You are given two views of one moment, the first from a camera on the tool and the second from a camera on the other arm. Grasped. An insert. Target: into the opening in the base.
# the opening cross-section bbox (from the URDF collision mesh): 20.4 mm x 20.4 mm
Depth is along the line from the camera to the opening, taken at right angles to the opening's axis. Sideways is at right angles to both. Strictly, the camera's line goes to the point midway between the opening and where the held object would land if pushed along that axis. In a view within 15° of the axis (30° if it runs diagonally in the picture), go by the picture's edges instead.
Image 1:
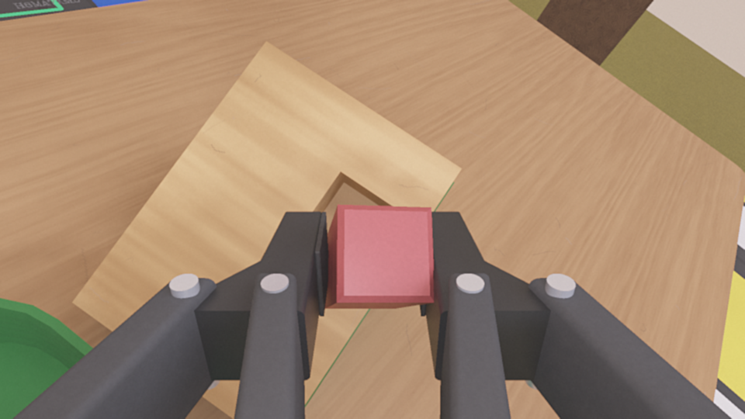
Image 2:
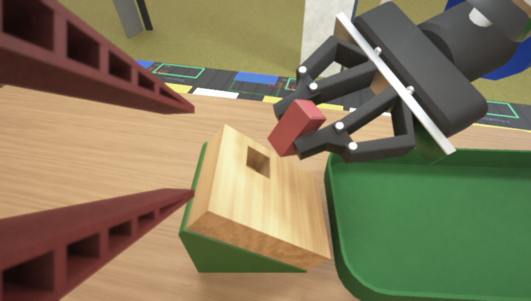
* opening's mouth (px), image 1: [349, 220]
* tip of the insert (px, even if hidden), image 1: [360, 273]
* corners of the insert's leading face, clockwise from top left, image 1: [330, 242], [389, 243], [390, 304], [329, 304]
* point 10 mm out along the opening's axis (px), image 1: [348, 216]
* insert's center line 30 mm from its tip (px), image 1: [380, 257]
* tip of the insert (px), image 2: [281, 147]
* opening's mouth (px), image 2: [258, 162]
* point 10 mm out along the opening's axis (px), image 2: [267, 154]
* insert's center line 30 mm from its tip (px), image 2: [305, 116]
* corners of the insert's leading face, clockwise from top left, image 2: [268, 140], [282, 139], [294, 154], [279, 156]
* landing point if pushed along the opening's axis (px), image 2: [270, 157]
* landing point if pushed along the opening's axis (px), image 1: [361, 273]
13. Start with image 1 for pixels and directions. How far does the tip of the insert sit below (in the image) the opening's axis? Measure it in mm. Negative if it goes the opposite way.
+15.0
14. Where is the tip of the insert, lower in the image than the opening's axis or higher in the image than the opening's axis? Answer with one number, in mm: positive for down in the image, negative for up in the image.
+15.0
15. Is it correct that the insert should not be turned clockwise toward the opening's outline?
No
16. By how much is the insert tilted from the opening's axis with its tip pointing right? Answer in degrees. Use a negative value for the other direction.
-8.7
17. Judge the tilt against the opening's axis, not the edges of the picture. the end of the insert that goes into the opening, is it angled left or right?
left
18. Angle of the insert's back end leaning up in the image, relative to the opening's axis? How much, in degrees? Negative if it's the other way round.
+6.0
